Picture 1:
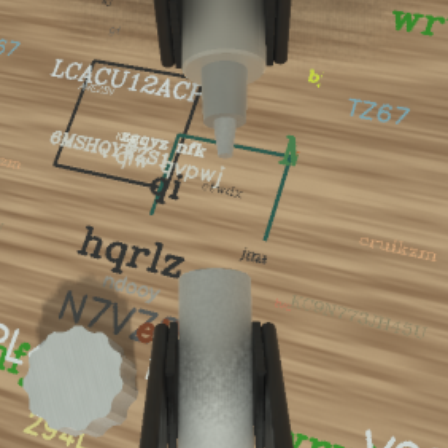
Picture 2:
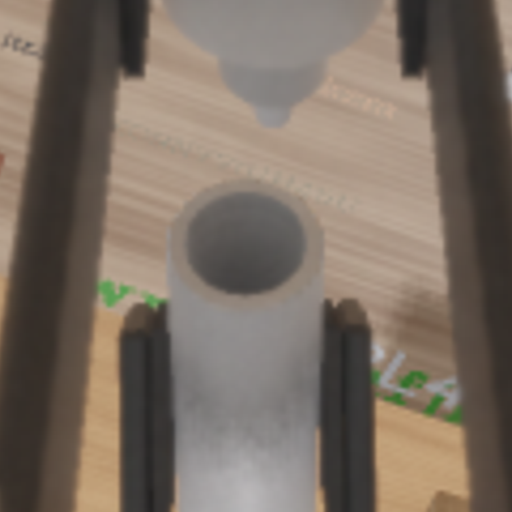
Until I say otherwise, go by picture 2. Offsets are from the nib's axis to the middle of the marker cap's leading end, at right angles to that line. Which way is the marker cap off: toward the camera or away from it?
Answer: Away from the camera, 2.6 mm.
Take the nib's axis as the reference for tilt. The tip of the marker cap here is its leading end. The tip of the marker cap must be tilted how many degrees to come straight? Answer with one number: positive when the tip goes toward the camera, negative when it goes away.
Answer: +5°
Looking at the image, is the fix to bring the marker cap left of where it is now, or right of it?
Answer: The fix is to bring it right.
